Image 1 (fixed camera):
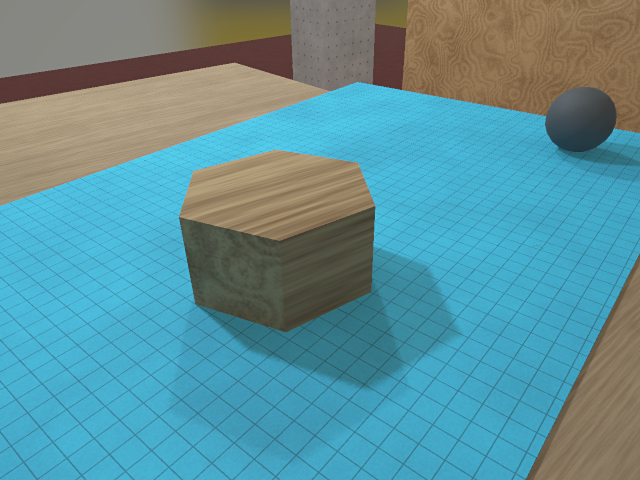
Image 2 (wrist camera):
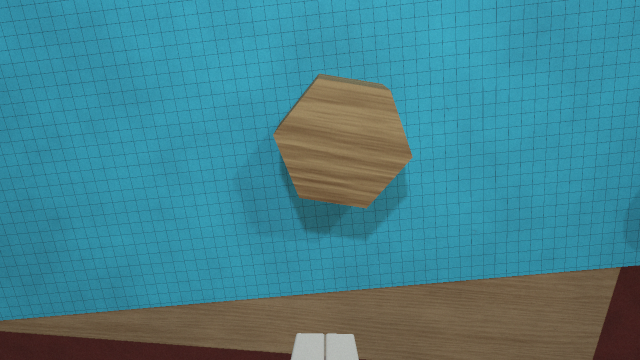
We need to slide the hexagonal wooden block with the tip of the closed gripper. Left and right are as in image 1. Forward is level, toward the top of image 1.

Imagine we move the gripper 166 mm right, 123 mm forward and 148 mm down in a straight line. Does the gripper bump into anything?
No
